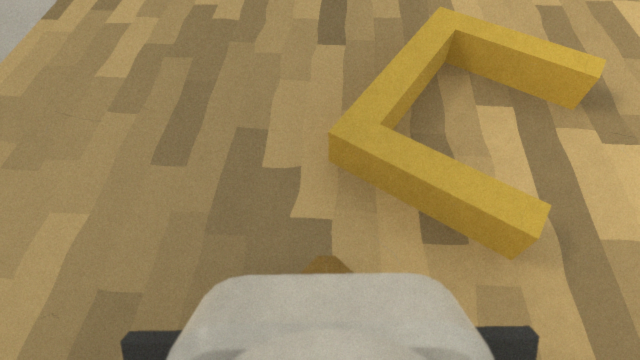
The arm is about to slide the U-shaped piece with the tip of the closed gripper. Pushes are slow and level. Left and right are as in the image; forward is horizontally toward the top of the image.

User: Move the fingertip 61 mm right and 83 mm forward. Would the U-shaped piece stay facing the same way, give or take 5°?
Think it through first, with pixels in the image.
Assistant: The push goes from (326, 267) to (427, 128).
In the image, it goes mostly up.
The center of mass is at (446, 100).
The push's line passes through the center of mass.
Pushing up, through the center of mass, slides it with almost no turn.
Answer: Yes.
